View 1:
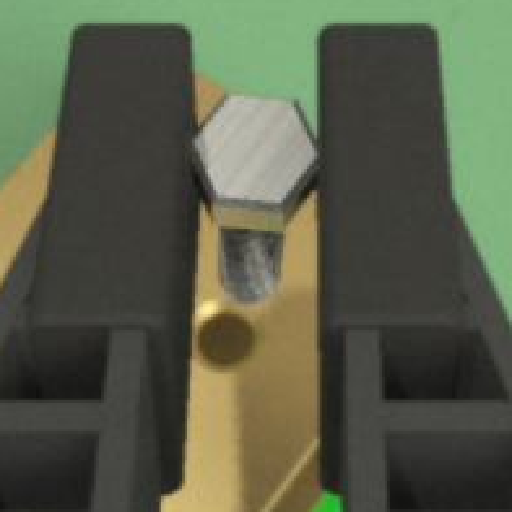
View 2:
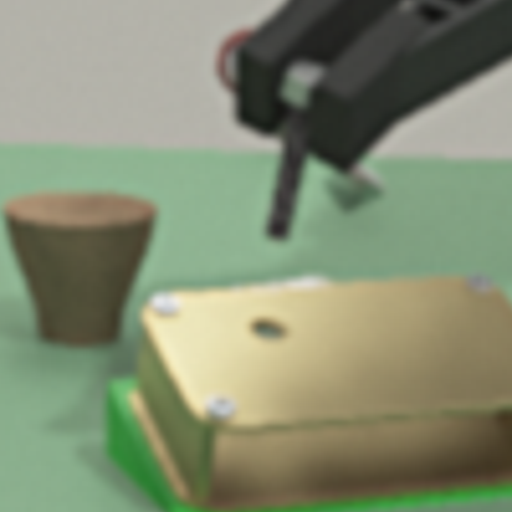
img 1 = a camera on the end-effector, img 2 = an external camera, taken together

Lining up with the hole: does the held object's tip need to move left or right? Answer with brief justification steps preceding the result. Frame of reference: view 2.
Tip at [276, 237], hole at [268, 329]
Gap along the axis ≈ 20.2 mm
Pushed straight in, it lands at [262, 318]
Its miss has a component of 8.0 px left
Scale that way ≈ 4.79 px/mm
Offset = 8.0 / 4.79 = 1.7 mm
Answer: right

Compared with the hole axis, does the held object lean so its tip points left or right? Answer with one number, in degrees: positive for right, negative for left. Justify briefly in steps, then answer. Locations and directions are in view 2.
Tip at [276, 237]
30 mm back along its center line: [306, 100]
If it were straight, that would be at [298, 109]
The difference has a component of 6.2 px right
At about 5.02 px/mm, that's 6.2 / 5.02 = 1.2 mm
Its rear end leans asin(1.2 / 30) = 2° that way, so its tip points left
Answer: -2

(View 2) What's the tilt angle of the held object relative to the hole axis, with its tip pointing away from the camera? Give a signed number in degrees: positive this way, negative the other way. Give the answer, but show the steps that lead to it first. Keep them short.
If it were straight, the held object would be seen about 59° from end-on
It's seen about 68° from end-on
Its rear end leans 68 - 59 = 9° farther from the camera, so its tip points closer to the camera
Answer: -9

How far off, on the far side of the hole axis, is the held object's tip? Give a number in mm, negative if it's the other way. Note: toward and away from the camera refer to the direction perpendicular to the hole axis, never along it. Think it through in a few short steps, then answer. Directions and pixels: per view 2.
View 2: tip at [276, 237], hole at [268, 329]
View 1: tip at [249, 276], hole at [225, 335]
Let g be the gap along the axis, d the offset away from view 2's camera, and s the offset to the right in view 2
s ≈ -1.7 mm
In view 2 it looks 18.8 mm out along the axis: 0.84 g + 0.55 d = 18.8
In view 1 it looks 5.3 mm out along the axis: 0.39 g - 0.85 d - 0.35 s = 5.3
Solving: g = 20.0 mm, d = 3.6 mm
Answer: 3.6
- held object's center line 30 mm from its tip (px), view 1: [253, 174]
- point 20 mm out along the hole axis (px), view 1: [216, 255]
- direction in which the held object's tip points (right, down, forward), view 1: [-0.04, 0.38, 0.92]
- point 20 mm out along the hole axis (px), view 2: [282, 248]
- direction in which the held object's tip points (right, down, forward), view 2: [-0.18, 0.88, 0.44]
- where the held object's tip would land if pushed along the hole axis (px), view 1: [254, 355]

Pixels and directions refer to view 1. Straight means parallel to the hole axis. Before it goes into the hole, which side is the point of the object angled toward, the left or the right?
It's angled toward the left.

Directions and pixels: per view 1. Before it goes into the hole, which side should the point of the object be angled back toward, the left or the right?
It should be angled back toward the right.
